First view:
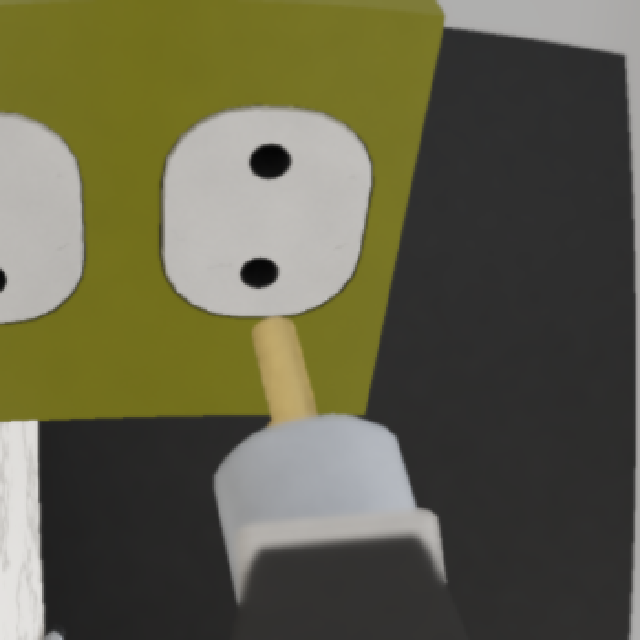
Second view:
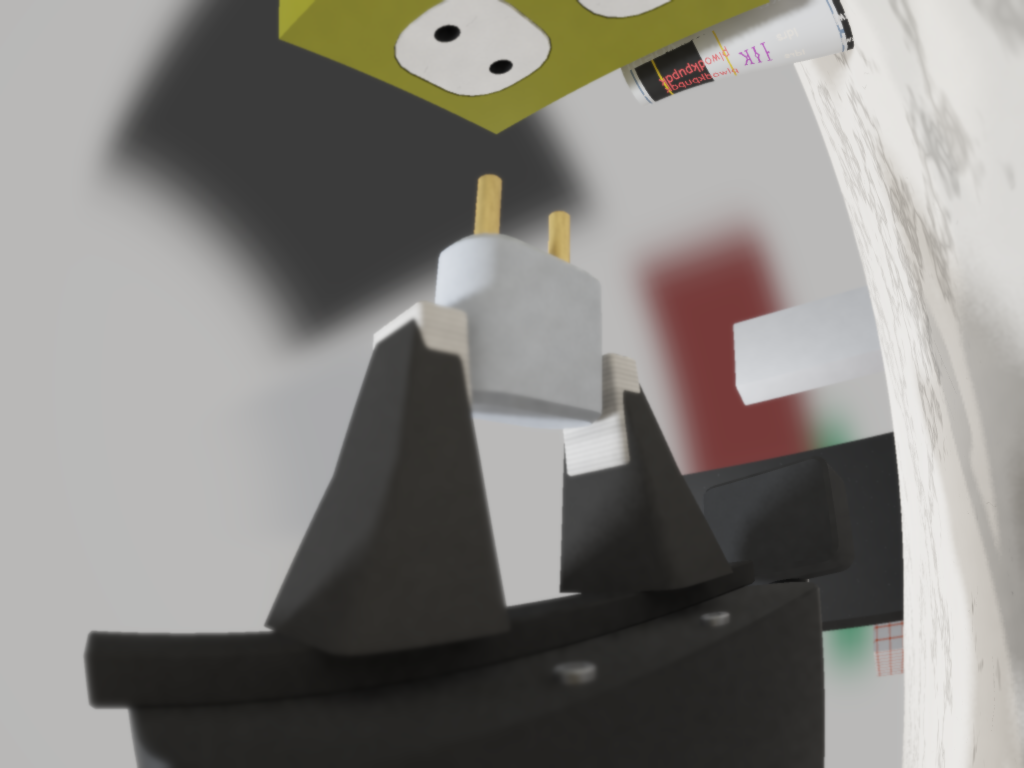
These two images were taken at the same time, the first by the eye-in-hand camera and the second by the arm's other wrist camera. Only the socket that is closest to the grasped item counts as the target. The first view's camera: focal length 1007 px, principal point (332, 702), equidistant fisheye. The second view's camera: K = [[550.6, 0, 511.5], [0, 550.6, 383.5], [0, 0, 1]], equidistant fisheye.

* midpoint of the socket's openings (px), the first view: (264, 219)
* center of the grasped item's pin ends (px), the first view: (278, 377)
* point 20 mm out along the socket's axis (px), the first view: (275, 301)
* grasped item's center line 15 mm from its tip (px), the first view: (307, 493)
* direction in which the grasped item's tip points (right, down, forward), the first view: [-0.22, -0.94, 0.26]
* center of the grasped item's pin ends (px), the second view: (526, 197)
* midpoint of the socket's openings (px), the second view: (475, 50)
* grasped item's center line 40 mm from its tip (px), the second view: (519, 396)
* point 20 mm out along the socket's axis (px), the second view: (493, 119)
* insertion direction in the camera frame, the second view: [-0.21, -0.97, 0.10]
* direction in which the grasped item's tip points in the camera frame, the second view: [0.04, -0.98, 0.21]
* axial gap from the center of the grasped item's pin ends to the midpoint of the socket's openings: 39 mm
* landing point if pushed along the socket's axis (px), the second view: (489, 53)
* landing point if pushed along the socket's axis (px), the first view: (256, 200)
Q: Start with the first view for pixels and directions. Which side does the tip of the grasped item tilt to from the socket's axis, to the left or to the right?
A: left
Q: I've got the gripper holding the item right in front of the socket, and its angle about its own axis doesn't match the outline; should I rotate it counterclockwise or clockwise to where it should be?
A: Rotate it 11° clockwise.
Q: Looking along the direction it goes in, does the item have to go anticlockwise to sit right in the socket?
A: No
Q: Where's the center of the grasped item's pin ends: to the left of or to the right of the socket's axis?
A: left
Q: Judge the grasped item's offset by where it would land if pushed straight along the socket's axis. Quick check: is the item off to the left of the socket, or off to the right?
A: It's off to the left.
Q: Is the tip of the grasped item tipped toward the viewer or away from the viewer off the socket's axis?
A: toward
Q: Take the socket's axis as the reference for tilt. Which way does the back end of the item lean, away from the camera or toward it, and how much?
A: Away from the camera, 15 degrees.
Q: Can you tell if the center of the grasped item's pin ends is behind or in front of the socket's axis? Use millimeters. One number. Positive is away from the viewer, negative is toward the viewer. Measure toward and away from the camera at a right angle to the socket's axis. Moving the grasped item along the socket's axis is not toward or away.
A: -3
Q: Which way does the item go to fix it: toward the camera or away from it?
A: Away from the camera, 3 mm.
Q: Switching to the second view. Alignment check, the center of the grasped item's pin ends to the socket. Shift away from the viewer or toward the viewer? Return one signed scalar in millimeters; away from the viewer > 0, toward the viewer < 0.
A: -2
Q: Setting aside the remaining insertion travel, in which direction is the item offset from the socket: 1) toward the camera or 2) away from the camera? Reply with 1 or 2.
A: 2
